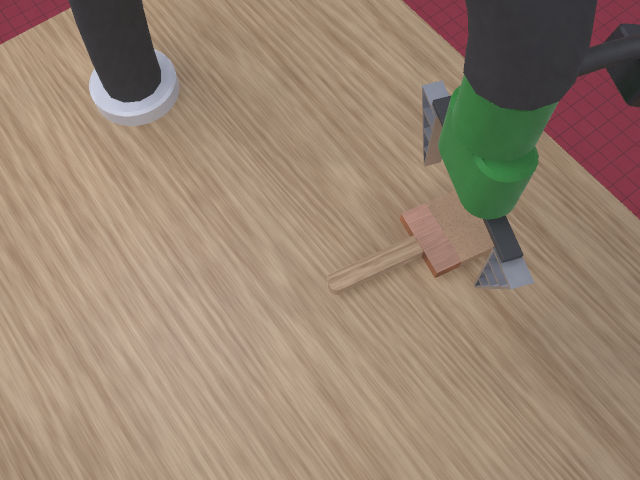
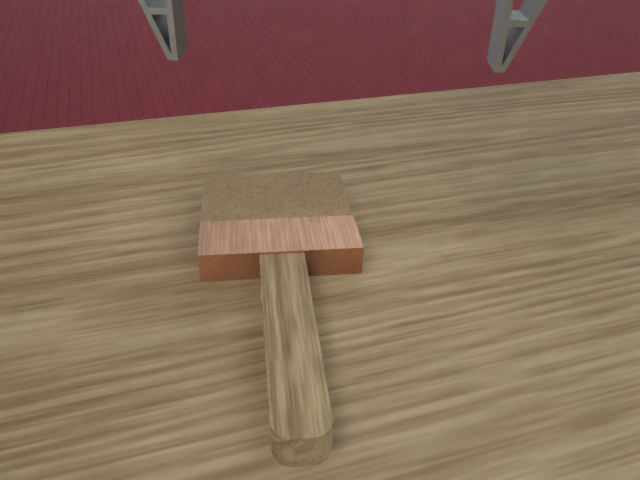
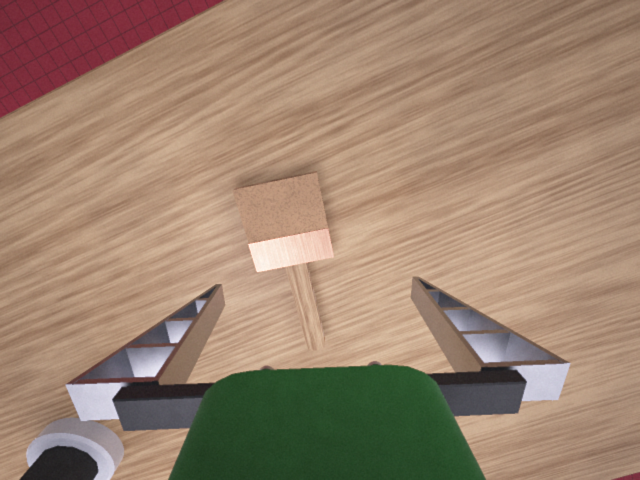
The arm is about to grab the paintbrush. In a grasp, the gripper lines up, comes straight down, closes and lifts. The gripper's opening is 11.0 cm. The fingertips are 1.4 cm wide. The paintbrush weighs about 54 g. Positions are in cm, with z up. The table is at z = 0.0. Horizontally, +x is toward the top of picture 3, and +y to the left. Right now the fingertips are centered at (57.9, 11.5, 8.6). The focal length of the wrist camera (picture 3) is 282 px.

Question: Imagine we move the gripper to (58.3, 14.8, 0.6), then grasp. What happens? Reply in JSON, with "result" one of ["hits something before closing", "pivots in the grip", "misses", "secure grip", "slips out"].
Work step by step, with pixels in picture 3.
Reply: Open fingertips: (211, 242) and (341, 237)
Their height above the table: 0.6 cm
Way in: clear.
The fingers overlap it by 0.7 cm from their tips.
Width at the pads: 7.0 cm
Once gripped, the pads press on it about 10° from head-on.
Weight: about 54 g
Center of mass: (293, 251), 1.3 cm horizontally from the middle of where it's gripped
The pads can hold that.
Answer: {"result": "secure grip"}

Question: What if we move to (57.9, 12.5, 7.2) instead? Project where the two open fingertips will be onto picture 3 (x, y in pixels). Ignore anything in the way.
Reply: (213, 283) and (387, 277)

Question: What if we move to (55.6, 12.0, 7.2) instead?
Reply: (225, 314) and (393, 308)
